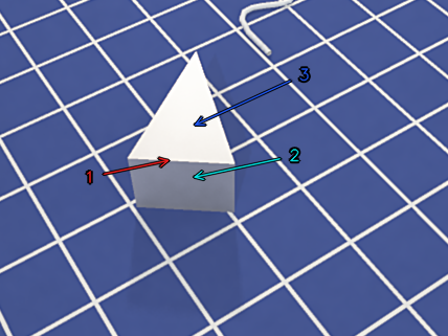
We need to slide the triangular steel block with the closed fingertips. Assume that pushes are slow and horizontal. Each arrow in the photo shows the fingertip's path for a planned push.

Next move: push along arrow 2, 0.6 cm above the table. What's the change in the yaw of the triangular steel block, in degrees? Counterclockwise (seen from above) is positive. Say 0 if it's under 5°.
-40

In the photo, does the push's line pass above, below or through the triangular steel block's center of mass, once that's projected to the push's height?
Below it

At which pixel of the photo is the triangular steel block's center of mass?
[188, 147]

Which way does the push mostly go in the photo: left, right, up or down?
left

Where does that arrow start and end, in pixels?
From [280, 158] to [194, 177]
